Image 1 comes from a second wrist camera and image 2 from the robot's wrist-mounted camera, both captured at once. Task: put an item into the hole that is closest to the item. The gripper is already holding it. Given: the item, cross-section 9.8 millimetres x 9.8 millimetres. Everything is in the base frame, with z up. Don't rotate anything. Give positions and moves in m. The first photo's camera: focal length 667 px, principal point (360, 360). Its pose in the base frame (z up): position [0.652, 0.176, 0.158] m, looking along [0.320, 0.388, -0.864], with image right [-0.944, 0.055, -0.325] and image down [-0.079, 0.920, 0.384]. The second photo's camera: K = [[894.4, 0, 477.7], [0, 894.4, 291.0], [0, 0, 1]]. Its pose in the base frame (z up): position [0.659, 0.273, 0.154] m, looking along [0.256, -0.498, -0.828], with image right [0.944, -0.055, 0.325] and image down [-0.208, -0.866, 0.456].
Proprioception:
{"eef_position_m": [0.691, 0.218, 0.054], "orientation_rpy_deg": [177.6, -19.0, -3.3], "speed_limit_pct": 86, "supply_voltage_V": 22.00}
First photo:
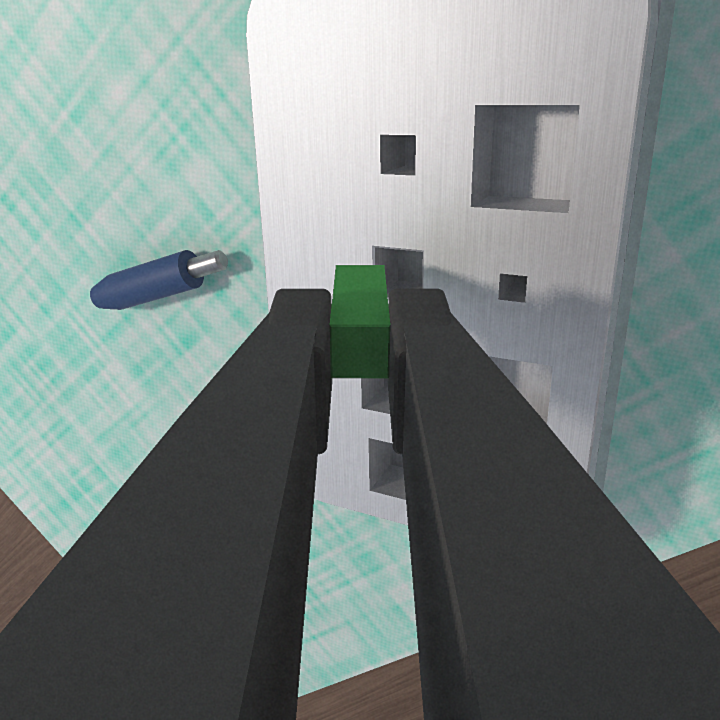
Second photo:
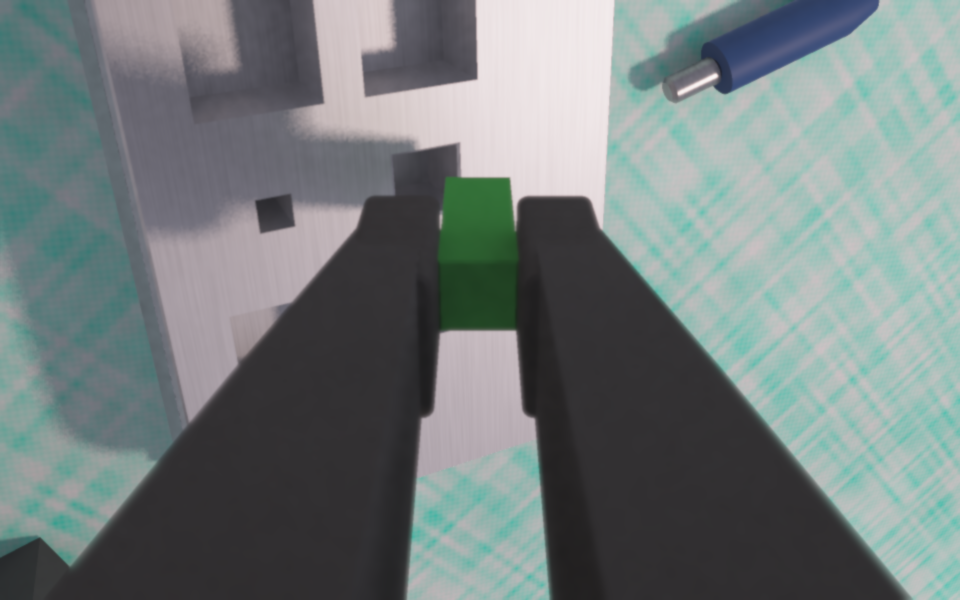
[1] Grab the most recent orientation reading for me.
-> [177.6, -19.0, -3.3]
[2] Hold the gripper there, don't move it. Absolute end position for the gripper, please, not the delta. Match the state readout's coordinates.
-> [0.691, 0.218, 0.054]
